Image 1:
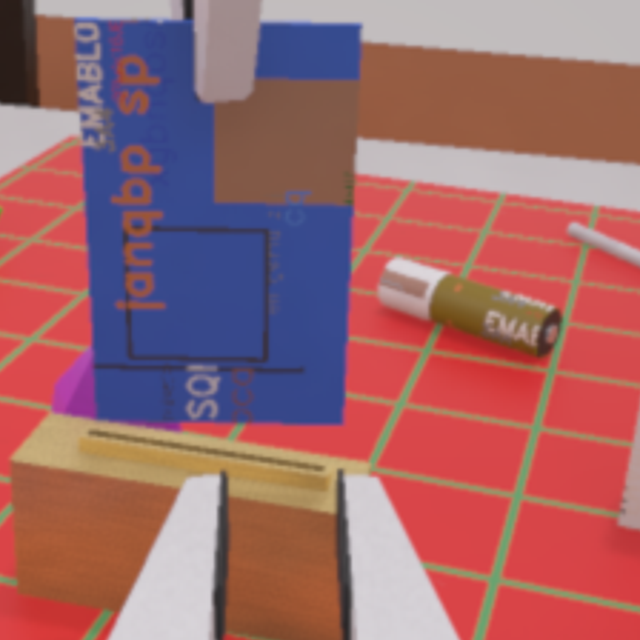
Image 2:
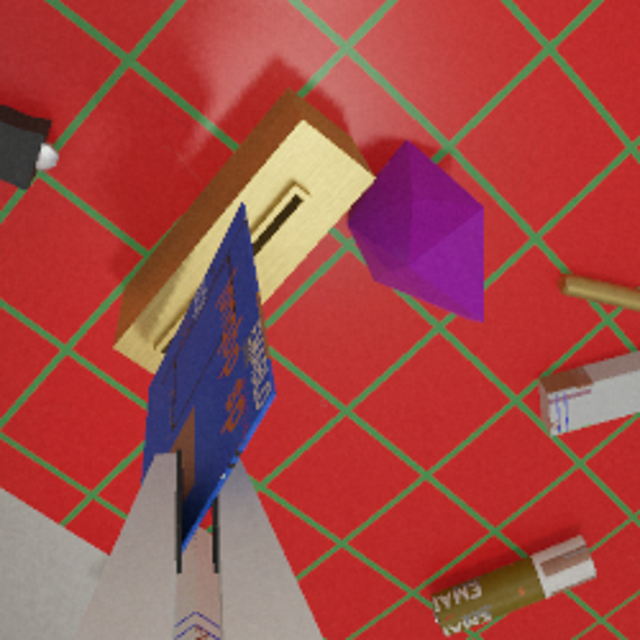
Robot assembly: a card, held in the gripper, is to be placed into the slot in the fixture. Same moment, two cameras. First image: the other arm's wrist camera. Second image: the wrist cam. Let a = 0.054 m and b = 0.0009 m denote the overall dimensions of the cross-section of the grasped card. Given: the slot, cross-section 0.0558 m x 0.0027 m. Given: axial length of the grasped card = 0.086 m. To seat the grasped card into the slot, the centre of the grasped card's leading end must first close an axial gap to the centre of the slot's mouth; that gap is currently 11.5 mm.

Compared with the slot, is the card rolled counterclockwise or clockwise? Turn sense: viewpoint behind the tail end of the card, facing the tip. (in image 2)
Counterclockwise
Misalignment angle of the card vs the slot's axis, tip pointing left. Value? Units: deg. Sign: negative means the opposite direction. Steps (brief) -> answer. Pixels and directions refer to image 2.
Tip at [194, 298]
50 mm back along its center line: [194, 407]
If it were straight, that would be at [192, 413]
The difference has a component of 2.5 px right
At about 5.2 px/mm, that's 2.5 / 5.2 = 0.5 mm
Its tail end leans asin(0.5 / 50) = 1° that way, so its tip points left
Final answer: +1
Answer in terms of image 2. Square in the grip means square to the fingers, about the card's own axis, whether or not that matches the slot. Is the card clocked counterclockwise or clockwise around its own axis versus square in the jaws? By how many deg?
25° clockwise
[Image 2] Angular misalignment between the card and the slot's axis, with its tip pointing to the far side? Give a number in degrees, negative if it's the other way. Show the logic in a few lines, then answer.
If it were straight, the card would be seen about 26° from end-on
It's seen about 25° from end-on
Its tail end leans 26 - 25 = 1° to the near side, so its tip points to the far side
Final answer: +1
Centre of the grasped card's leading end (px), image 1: [220, 423]
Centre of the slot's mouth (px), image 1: [204, 450]
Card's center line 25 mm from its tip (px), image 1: [219, 318]
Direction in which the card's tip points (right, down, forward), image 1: [-0.02, 0.89, 0.46]
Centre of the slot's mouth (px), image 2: [229, 278]
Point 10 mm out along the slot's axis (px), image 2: [230, 295]
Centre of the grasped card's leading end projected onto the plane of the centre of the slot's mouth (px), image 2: [194, 278]
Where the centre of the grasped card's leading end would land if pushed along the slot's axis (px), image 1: [218, 468]
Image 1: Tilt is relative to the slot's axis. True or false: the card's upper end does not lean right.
true
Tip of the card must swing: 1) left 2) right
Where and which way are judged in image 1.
1
